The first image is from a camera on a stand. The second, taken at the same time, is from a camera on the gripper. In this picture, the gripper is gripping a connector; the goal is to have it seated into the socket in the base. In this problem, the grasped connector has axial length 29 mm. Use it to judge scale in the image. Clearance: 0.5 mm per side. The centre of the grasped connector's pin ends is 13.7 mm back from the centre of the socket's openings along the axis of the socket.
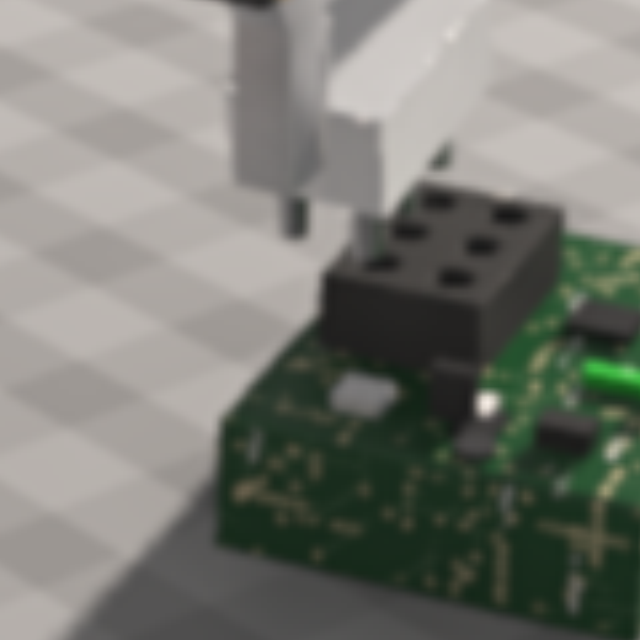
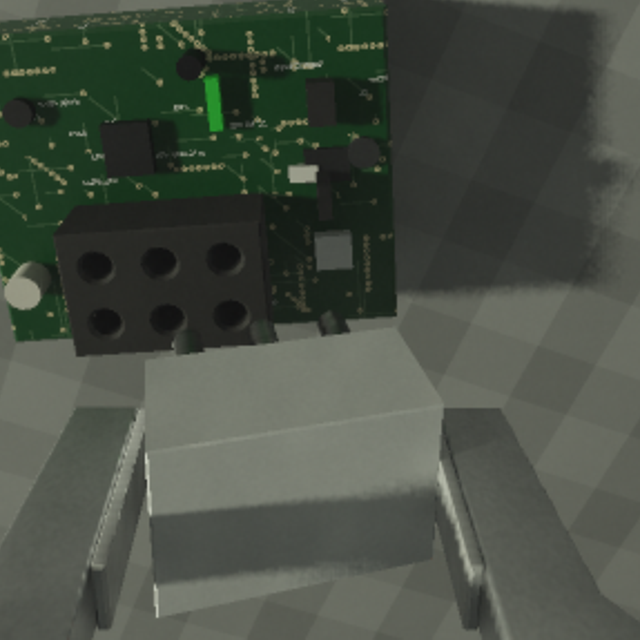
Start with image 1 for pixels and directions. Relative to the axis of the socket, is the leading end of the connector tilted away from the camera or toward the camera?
away

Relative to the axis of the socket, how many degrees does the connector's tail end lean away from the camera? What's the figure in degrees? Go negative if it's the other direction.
-12

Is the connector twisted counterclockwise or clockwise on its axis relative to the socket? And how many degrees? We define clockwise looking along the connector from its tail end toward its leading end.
clockwise, 4°

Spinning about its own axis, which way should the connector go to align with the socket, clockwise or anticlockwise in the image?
It should go anticlockwise.

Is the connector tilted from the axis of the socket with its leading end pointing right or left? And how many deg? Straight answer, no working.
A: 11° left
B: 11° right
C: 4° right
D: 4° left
C

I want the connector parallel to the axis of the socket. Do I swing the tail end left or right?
right

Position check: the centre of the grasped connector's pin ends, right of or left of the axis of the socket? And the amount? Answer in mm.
left, 12.0 mm

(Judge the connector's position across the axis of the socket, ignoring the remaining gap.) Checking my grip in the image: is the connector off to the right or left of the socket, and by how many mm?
Left, 12.0 mm

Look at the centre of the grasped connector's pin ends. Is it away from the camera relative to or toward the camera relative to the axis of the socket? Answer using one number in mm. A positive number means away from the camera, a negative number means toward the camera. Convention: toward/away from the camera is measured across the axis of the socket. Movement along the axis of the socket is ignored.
-14.9

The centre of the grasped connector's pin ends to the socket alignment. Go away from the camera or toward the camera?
away
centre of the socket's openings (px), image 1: (444, 238)
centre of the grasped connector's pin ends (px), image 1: (366, 196)
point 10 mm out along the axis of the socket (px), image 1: (447, 179)
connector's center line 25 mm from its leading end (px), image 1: (359, 59)
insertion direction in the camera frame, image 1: [0.01, 0.89, 0.46]
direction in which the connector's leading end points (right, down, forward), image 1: [0.11, 0.78, 0.61]
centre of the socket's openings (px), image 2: (164, 292)
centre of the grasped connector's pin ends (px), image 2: (261, 363)
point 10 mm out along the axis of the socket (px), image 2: (154, 324)
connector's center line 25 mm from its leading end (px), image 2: (293, 483)
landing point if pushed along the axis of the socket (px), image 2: (264, 315)
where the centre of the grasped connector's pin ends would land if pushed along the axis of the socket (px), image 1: (362, 278)

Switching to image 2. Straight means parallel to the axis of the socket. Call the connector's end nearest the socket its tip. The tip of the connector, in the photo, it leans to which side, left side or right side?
left

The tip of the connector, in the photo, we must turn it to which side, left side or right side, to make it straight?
right
